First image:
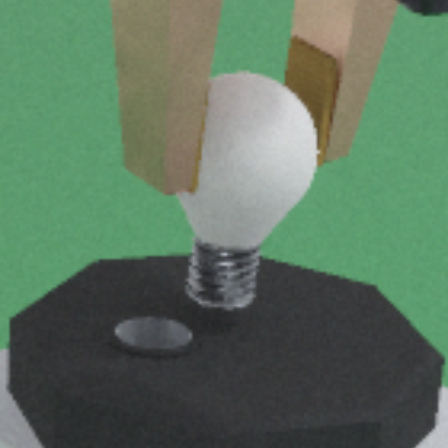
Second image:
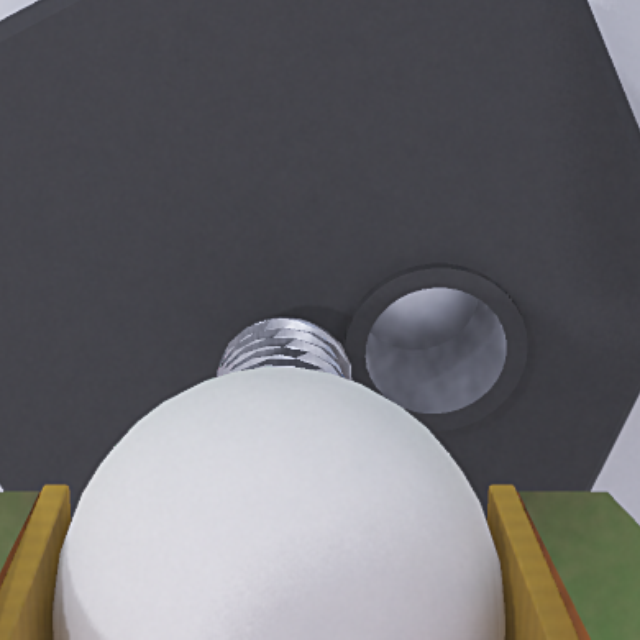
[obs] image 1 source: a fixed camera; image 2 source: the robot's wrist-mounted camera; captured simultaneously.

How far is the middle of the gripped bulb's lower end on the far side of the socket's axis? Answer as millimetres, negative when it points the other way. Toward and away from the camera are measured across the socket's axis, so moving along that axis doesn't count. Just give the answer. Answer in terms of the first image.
10.3
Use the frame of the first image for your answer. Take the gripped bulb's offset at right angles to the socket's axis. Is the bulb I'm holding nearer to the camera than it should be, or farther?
It's farther than it should be.
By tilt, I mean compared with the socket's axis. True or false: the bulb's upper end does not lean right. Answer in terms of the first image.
false
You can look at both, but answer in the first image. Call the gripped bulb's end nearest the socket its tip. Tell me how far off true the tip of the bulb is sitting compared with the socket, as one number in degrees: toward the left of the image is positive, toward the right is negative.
3.2°
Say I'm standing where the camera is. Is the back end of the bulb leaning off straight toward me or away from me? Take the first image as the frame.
Toward
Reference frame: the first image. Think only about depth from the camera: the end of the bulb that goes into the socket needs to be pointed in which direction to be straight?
Toward the camera
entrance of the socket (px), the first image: (153, 333)
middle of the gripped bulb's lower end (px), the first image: (219, 295)
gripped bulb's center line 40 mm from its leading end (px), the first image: (246, 111)
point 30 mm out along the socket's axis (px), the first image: (163, 192)
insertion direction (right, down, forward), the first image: [-0.07, 0.87, 0.49]
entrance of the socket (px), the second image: (435, 352)
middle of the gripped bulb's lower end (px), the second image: (284, 376)
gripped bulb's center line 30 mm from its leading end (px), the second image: (279, 576)
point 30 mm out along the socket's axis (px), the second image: (501, 552)
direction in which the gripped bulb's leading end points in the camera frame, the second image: [0.02, -0.22, 0.97]
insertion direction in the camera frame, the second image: [0.00, -0.29, 0.96]
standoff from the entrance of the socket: 4.6 mm
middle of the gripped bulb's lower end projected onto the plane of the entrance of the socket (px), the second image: (283, 353)
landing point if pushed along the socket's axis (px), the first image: (217, 316)
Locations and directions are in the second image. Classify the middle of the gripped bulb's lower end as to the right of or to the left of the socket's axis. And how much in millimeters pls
left, 16.1 mm
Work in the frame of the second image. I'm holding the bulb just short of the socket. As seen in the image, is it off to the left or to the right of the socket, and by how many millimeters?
To the left, 16.1 mm
